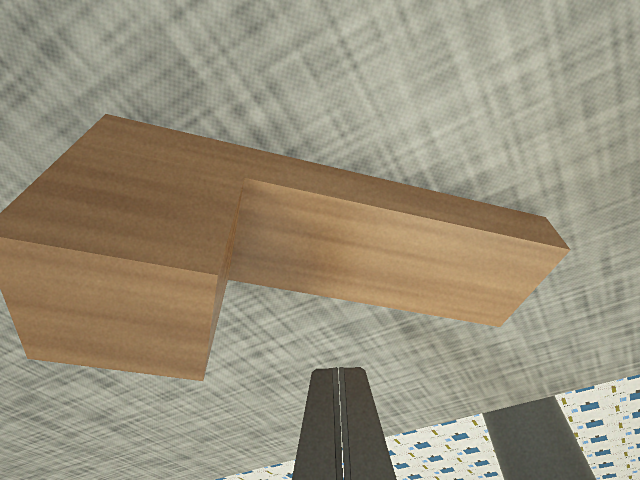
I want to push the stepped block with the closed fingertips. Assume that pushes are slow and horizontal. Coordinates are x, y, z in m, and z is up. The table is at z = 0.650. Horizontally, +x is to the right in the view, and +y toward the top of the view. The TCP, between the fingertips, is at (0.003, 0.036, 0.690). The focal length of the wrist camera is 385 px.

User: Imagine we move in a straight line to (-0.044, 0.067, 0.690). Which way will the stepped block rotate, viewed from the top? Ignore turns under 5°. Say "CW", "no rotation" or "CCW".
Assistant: CW
